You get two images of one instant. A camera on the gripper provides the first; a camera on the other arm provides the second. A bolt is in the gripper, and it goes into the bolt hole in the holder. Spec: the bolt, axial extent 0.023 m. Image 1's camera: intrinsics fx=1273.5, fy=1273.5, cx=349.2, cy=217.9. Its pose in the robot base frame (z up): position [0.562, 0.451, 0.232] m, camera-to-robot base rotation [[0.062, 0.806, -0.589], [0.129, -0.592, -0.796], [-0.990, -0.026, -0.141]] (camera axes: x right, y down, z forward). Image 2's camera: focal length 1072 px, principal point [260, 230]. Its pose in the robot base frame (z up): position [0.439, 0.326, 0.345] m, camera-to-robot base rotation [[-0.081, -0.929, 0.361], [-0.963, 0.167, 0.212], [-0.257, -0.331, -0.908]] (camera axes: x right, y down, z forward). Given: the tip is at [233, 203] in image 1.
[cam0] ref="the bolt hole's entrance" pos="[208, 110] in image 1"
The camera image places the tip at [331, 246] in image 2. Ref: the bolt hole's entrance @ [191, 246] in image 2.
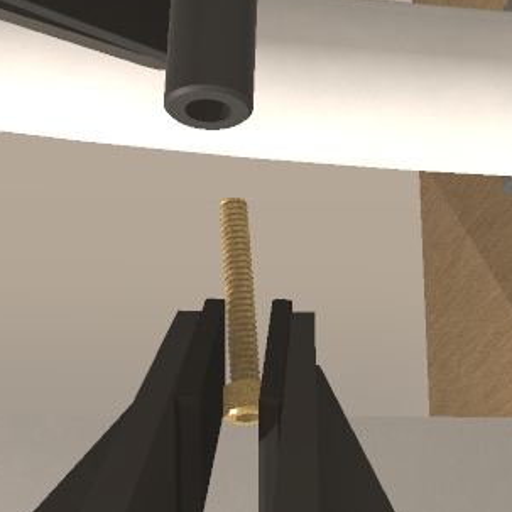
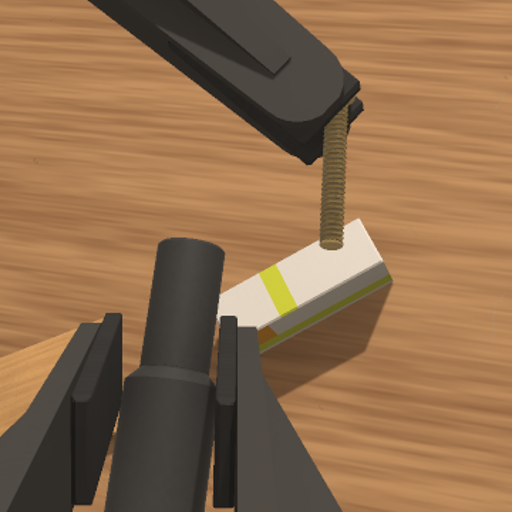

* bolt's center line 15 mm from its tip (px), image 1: [242, 337]
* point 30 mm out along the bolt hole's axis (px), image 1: [190, 430]
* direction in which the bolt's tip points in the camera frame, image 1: [-0.10, -0.88, 0.47]
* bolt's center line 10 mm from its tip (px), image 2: [334, 171]
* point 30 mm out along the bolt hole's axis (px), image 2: [223, 23]
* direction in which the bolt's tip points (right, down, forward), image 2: [-0.06, 0.92, -0.38]
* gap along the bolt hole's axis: 1.7 mm
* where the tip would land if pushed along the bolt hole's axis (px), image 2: [329, 259]
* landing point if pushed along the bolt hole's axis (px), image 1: [233, 189]
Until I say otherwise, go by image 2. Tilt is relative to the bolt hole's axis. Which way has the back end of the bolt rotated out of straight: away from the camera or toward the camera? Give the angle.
Away from the camera, 7°
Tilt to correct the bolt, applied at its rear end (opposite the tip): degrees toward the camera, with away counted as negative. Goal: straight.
7°
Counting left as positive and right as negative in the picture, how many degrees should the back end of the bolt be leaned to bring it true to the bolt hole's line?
-3°
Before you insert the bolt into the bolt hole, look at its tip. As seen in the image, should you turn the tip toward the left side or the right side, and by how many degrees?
The left side, 3 degrees
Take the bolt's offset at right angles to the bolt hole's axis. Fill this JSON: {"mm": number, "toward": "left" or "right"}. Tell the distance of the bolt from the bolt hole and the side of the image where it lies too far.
{"mm": 16.6, "toward": "right"}
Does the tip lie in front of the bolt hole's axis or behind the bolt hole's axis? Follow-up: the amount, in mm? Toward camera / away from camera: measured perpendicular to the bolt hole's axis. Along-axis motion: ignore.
in front, 1.7 mm
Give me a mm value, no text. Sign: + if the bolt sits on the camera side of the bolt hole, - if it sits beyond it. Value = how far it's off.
1.7
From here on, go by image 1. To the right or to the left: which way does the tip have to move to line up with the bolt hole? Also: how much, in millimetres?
left, 2.8 mm
